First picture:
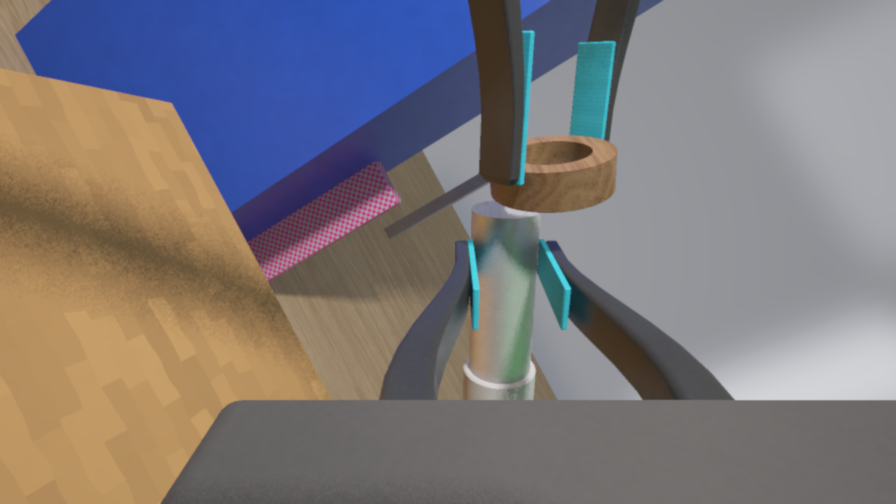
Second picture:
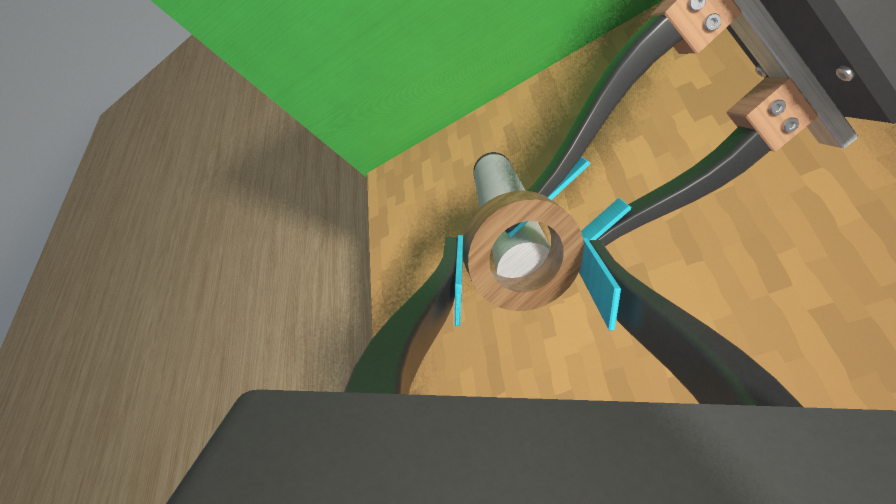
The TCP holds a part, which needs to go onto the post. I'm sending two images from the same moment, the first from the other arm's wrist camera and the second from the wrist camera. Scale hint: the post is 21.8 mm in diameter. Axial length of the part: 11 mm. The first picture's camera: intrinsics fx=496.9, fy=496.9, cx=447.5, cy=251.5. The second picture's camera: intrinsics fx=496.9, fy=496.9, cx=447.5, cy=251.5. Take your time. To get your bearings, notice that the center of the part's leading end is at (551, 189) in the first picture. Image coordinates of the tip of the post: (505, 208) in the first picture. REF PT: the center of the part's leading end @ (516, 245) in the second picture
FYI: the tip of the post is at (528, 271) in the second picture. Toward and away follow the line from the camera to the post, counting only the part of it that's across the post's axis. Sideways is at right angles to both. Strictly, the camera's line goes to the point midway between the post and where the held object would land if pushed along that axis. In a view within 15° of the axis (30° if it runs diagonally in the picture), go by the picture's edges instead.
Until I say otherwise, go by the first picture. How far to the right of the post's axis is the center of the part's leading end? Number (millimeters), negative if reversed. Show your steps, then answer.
Leading end at (551, 189), post at (505, 208)
Gap along the axis ≈ 7.5 mm
Pushed straight on, it lands at (549, 213)
Its miss has a component of 44.1 px to the right
Scale that way ≈ 3.25 px/mm
Offset = 44.1 / 3.25 = 13.6 mm
Answer: 13.6

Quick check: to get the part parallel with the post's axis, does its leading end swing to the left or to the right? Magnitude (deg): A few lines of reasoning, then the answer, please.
Leading end at (551, 189)
10 mm back along its center line: (551, 157)
If it were straight, that would be at (554, 155)
The difference has a component of 3.1 px to the left
At about 3.48 px/mm, that's 3.1 / 3.48 = 0.9 mm
Its tail end leans asin(0.9 / 10) = 5° that way, so its leading end points to the right
Answer: 5° left

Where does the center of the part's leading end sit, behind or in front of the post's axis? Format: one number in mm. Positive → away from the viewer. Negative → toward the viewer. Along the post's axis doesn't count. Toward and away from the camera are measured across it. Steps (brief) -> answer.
The first picture: leading end at (551, 189), post at (505, 208)
The second picture: leading end at (516, 245), post at (528, 271)
Let g be the gap along the axis, d the offset away from the first picture's camera, and s the offset to the right in the first picture
s ≈ 13.6 mm
In the first picture it looks 6.3 mm out along the axis: 0.96 g + 0.26 d - 0.01 s = 6.3
In the second picture it looks -0.6 mm across the axis (right is positive): -0.96 d - 0.27 s = -0.6
Solving: g = 7.6 mm, d = -3.2 mm
Answer: -3.2

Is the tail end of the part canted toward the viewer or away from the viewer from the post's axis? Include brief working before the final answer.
Leading end at (551, 189)
10 mm back along its center line: (551, 157)
If it were straight, that would be at (554, 155)
The difference has a component of 0.7 px toward the viewer
At about 0.57 px/mm, that's 0.7 / 0.57 = 1.2 mm
Its tail end leans asin(1.2 / 10) = 7° that way, so its leading end points away from the viewer
Answer: Toward
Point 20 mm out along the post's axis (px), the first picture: (508, 144)
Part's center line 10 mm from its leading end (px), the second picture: (525, 255)
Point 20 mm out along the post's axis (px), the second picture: (536, 297)
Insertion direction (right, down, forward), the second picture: [0.01, -0.36, 0.93]
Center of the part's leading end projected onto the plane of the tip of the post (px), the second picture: (514, 237)

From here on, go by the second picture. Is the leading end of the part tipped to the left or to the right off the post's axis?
Left
